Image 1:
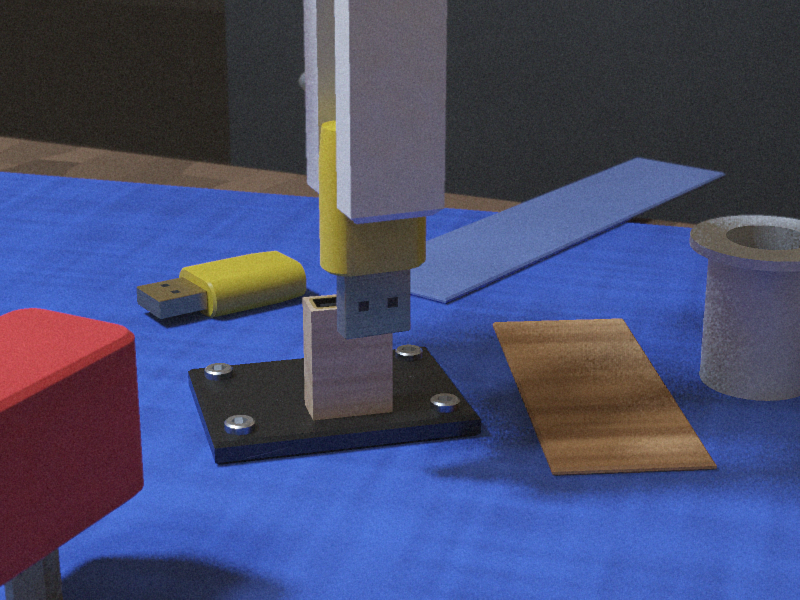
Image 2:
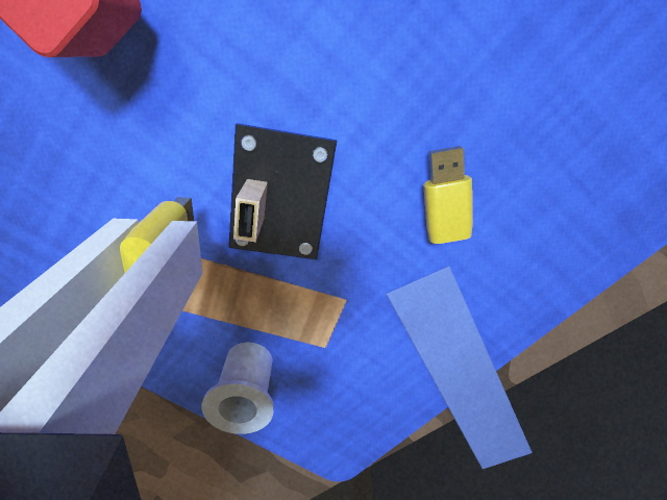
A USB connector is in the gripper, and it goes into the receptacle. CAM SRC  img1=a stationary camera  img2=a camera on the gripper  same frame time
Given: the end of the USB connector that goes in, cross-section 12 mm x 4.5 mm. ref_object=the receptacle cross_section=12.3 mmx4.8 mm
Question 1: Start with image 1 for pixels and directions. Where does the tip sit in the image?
(373, 331)

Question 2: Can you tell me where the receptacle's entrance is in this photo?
(347, 300)

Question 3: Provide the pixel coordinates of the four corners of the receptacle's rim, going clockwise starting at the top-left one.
(311, 299), (376, 293), (383, 302), (317, 308)

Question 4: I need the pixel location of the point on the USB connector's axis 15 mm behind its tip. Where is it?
(373, 248)

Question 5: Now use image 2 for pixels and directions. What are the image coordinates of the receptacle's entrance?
(246, 220)

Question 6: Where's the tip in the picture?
(186, 214)

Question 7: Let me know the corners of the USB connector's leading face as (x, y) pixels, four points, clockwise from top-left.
(177, 196), (191, 197), (195, 230), (182, 230)

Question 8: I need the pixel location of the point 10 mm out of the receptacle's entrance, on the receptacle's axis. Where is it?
(240, 232)

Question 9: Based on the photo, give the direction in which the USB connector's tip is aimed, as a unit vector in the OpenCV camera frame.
[-0.02, -0.45, 0.89]

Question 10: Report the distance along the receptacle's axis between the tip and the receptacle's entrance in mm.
1.2 mm

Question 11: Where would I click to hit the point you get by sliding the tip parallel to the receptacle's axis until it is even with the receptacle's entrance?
(187, 212)

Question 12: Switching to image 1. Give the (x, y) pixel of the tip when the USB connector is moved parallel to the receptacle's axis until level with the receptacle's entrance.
(373, 337)

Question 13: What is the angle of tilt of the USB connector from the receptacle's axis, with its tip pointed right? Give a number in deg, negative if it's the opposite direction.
0

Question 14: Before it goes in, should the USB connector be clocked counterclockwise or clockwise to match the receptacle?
clockwise

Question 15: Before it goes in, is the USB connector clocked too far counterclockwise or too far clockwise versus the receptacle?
counterclockwise

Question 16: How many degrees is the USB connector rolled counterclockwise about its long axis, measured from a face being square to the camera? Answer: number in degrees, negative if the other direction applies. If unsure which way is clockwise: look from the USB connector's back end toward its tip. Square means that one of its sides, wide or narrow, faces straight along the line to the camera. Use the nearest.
20

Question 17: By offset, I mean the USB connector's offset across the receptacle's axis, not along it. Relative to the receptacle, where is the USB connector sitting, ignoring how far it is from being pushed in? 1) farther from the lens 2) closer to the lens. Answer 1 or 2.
2

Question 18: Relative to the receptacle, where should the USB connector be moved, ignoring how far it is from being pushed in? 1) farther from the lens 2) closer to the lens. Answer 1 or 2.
1
